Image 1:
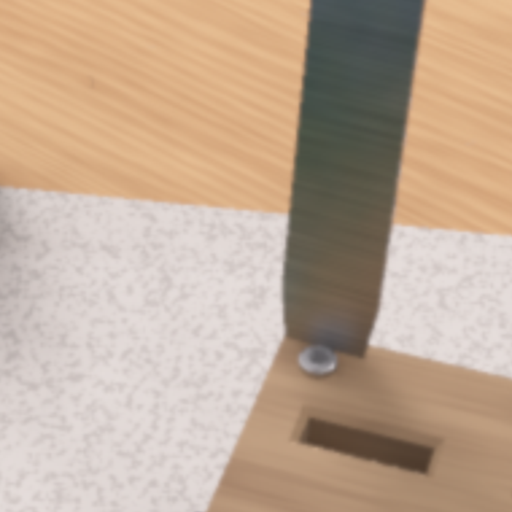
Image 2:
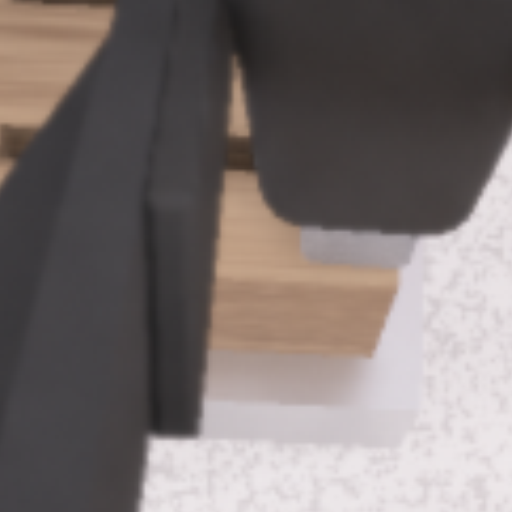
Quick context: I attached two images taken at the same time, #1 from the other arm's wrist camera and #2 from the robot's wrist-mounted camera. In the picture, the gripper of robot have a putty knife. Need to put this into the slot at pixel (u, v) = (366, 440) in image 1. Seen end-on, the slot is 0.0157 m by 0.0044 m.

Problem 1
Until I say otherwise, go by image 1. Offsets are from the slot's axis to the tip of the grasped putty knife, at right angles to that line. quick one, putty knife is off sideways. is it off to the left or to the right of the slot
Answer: to the left
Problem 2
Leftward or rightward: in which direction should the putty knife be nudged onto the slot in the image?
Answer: Rightward
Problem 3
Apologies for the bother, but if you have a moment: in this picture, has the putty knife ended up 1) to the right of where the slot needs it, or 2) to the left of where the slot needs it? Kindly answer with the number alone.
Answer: 2
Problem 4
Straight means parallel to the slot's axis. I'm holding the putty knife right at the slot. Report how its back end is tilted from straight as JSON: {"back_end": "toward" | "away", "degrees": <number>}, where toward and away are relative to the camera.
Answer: {"back_end": "away", "degrees": 5}
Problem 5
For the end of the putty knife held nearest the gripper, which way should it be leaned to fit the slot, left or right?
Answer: left
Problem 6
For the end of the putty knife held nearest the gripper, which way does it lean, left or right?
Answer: right
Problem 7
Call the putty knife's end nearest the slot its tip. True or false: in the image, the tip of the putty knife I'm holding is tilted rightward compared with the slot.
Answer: False
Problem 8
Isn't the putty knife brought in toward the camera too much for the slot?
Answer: No
